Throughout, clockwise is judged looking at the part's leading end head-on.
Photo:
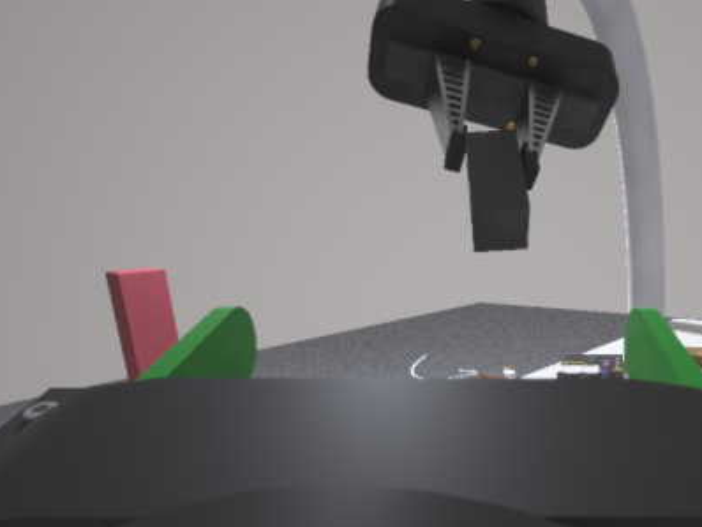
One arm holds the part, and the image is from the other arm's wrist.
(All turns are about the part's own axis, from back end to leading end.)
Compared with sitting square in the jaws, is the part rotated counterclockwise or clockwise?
Counterclockwise
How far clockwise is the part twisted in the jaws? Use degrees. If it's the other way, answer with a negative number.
-17
